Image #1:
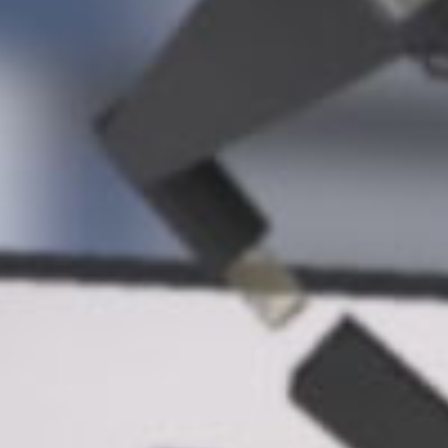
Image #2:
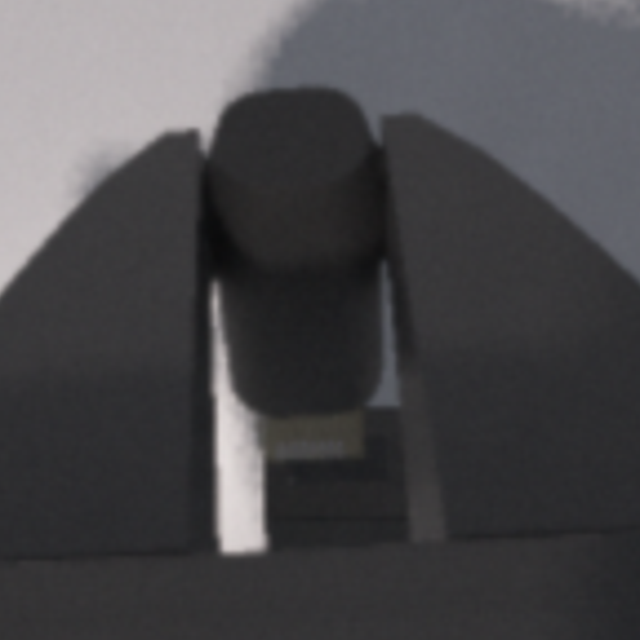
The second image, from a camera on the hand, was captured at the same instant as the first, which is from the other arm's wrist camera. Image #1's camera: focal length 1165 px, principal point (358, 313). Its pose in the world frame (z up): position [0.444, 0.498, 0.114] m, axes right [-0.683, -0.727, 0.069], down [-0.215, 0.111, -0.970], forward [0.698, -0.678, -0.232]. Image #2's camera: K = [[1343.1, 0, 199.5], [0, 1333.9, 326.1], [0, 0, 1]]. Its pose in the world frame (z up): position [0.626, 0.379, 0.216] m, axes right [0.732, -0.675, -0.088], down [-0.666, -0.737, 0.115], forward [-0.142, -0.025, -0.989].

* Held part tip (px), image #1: (294, 311)
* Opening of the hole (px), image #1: (317, 352)
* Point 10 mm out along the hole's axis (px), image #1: (278, 319)
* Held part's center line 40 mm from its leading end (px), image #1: (153, 146)
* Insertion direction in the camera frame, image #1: [0.74, 0.65, 0.18]
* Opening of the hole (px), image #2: (339, 459)
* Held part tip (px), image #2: (309, 435)
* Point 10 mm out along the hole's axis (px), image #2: (339, 405)
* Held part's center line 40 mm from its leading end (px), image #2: (295, 209)
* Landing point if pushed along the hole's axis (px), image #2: (310, 484)
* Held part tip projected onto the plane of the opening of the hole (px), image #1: (331, 342)
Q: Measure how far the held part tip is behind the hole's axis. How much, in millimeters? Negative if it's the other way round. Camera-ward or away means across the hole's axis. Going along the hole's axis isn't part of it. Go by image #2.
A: -3.9
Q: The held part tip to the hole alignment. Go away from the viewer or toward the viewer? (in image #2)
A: Away
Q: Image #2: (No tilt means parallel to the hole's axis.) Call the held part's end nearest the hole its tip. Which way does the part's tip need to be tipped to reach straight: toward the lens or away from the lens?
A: Toward the lens, by 9°.
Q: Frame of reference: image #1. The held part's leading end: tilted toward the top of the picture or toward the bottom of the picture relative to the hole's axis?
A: Down
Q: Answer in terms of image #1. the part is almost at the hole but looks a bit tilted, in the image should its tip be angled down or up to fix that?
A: its tip should be angled up.
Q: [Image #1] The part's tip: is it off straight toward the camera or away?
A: Away, by 3°.
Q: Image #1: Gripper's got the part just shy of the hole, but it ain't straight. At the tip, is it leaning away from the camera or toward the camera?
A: Away
